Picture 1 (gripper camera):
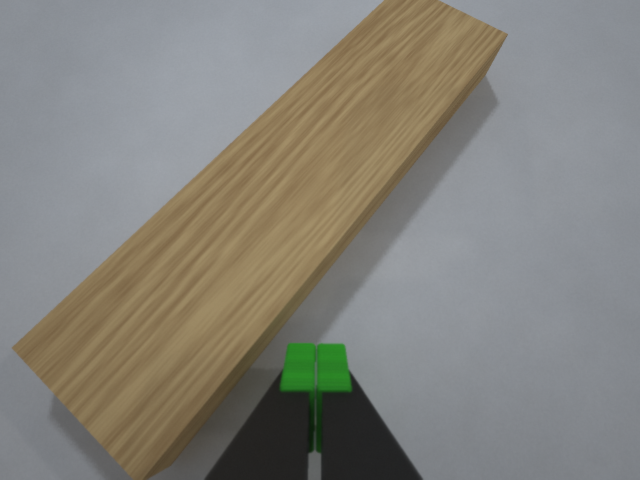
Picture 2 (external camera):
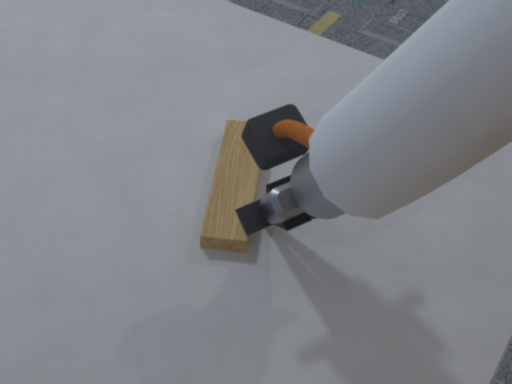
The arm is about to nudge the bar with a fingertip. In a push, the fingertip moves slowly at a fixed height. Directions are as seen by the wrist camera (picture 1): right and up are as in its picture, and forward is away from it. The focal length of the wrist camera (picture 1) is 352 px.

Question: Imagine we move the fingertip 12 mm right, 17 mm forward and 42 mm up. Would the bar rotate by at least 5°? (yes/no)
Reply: no
